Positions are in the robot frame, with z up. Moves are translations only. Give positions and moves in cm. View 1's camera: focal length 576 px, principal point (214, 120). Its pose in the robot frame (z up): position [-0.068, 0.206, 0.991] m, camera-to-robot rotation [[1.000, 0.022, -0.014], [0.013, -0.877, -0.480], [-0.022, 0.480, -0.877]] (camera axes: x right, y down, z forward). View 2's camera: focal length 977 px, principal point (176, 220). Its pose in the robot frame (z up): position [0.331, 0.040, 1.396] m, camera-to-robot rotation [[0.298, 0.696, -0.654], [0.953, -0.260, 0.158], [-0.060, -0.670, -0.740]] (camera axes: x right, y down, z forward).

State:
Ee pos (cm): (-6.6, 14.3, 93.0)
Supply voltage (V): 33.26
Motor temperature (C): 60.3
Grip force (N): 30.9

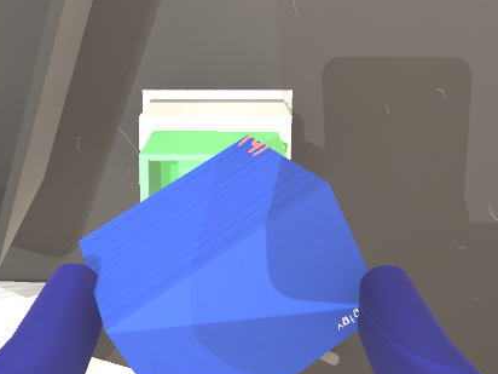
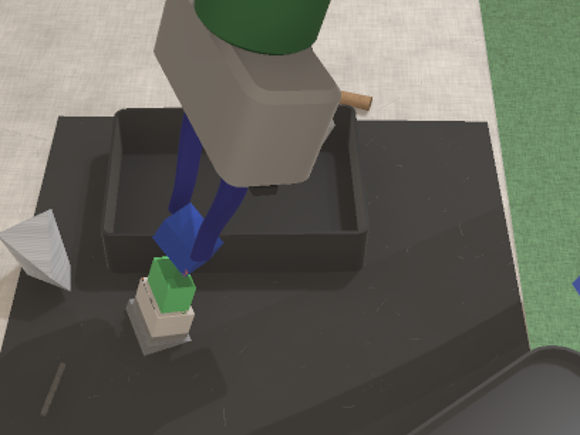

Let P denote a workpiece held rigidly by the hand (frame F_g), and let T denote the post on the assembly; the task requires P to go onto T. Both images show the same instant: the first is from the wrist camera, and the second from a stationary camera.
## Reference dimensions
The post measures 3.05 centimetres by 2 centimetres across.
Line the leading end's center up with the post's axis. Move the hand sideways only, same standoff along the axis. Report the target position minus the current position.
(0.2, 0.0, 0.0)

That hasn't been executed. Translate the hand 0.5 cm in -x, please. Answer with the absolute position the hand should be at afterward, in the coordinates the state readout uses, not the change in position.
(-7.1, 14.3, 93.0)
